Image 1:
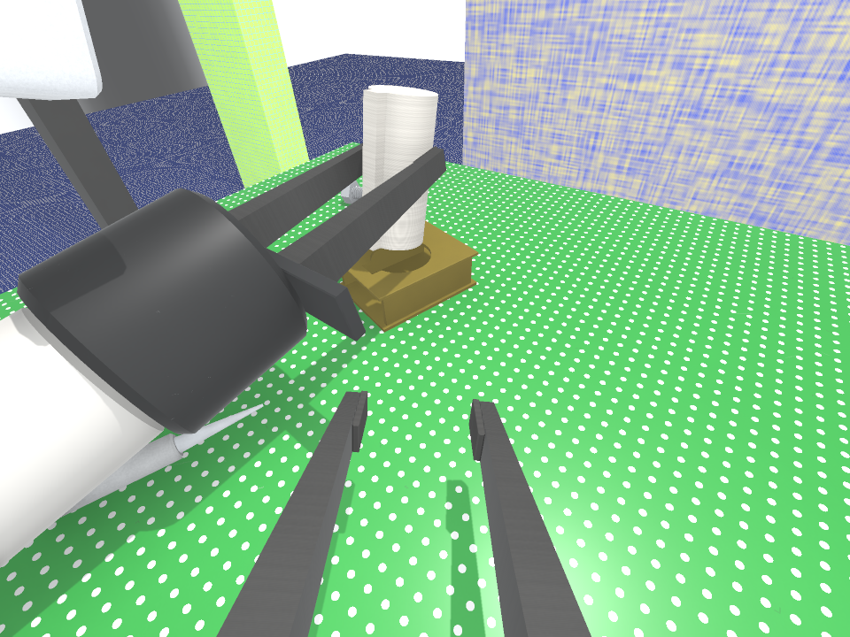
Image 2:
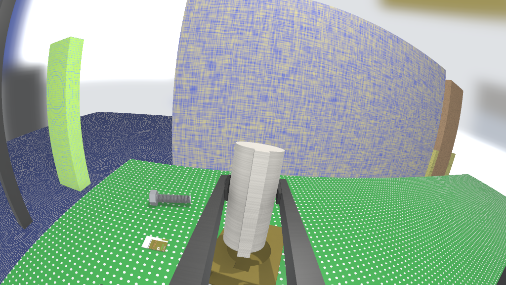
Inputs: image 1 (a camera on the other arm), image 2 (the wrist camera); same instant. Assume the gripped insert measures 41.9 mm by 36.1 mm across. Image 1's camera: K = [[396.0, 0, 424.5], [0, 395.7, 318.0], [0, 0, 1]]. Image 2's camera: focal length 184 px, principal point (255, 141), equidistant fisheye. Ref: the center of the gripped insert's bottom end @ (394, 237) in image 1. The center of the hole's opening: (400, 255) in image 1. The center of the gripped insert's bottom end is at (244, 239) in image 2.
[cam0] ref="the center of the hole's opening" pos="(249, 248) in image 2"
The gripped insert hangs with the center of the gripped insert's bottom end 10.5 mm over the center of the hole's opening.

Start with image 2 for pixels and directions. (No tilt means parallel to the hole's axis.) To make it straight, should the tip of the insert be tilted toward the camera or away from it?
The tip should be tilted 10° away from the camera.
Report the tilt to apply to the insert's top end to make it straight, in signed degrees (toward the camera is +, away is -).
+10°
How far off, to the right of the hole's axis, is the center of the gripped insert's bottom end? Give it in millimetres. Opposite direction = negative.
-5.4
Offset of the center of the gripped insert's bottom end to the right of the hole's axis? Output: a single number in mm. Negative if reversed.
-5.4
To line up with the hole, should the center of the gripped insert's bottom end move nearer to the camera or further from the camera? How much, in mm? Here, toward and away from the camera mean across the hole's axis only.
1.0 mm nearer
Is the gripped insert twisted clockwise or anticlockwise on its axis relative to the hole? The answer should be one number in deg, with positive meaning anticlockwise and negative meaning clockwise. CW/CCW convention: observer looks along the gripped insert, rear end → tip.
14
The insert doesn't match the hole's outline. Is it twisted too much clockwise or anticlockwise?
anticlockwise
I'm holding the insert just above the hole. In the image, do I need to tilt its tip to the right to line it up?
Yes
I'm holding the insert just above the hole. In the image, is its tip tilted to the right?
No
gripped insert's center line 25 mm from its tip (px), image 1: (397, 198)
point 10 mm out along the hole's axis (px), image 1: (399, 241)
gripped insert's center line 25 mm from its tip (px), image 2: (248, 215)
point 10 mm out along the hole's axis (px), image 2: (250, 241)
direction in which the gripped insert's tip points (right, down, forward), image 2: [-0.16, 0.98, 0.10]
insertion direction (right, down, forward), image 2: [-0.12, 0.96, 0.27]
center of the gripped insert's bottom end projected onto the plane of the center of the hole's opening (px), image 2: (243, 247)
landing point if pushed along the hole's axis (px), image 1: (396, 251)
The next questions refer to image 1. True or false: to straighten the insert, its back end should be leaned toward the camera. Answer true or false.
true
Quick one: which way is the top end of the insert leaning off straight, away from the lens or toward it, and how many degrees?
Away from the lens, 5°
